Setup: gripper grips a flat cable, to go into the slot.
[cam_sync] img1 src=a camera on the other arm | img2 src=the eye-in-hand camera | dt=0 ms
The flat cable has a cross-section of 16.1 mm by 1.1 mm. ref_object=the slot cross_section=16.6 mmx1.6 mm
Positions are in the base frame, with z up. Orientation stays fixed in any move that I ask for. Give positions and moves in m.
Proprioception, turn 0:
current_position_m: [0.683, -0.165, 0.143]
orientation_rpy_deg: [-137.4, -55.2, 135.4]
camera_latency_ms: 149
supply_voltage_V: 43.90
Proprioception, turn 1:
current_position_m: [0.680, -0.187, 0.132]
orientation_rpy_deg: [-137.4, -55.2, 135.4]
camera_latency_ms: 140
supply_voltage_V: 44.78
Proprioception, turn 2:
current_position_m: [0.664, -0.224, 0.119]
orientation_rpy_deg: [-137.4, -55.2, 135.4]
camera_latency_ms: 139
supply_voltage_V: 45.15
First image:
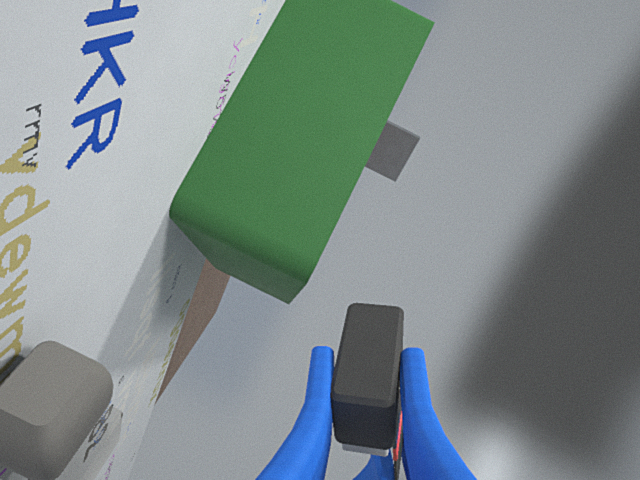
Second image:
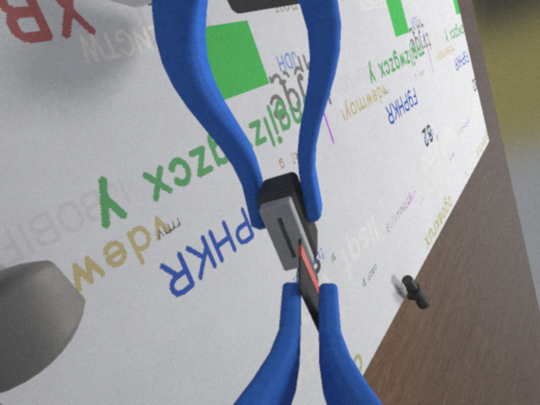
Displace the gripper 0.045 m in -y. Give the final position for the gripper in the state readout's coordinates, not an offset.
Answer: [0.664, -0.269, 0.119]
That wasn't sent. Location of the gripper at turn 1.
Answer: [0.680, -0.187, 0.132]
